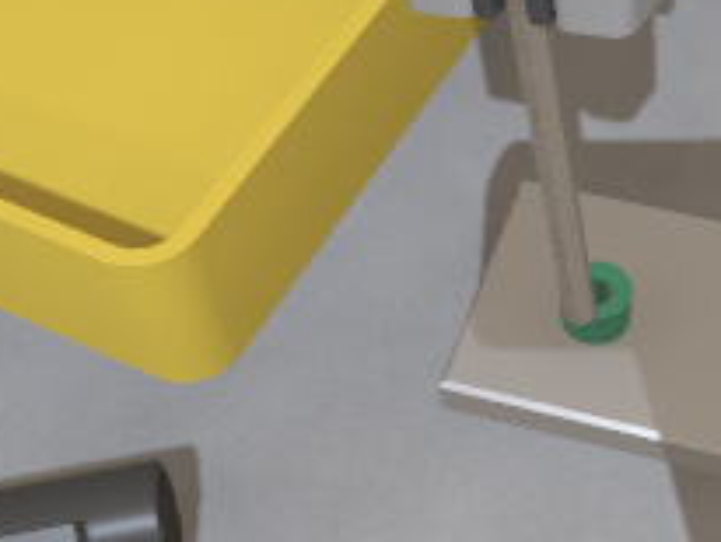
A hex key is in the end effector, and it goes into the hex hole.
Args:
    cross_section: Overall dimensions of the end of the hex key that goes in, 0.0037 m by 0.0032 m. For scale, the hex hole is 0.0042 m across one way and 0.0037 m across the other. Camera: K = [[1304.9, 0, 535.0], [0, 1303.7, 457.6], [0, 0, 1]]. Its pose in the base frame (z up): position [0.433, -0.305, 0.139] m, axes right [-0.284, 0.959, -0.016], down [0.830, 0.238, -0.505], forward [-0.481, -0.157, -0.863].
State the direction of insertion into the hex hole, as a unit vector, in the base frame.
[0.00, 0.00, -1.00]
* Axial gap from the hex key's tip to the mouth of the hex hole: 10.2 mm
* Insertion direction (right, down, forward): [0.02, 0.51, 0.86]

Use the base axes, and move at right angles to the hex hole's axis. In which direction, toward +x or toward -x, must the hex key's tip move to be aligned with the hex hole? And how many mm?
-x, 11.8 mm

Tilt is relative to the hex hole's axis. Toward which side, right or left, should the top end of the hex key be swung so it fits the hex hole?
right

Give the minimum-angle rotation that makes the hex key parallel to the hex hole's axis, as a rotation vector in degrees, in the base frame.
[-11, 9, 0]

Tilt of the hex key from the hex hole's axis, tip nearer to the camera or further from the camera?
Nearer

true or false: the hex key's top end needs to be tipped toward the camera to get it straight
true
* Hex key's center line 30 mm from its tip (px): (540,78)
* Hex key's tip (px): (581,315)

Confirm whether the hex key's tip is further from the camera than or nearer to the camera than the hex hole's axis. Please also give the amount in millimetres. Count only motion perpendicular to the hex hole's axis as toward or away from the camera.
Nearer, 11.7 mm

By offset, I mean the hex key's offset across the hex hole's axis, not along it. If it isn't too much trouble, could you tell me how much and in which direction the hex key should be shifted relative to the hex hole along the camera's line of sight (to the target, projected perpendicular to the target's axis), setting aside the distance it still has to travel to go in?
11.7 mm away from the camera
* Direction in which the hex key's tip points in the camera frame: [0.15, 0.67, 0.73]
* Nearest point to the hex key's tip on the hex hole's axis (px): (598,234)
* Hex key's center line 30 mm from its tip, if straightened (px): (585,119)
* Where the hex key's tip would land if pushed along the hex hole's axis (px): (579,367)
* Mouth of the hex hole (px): (596,289)
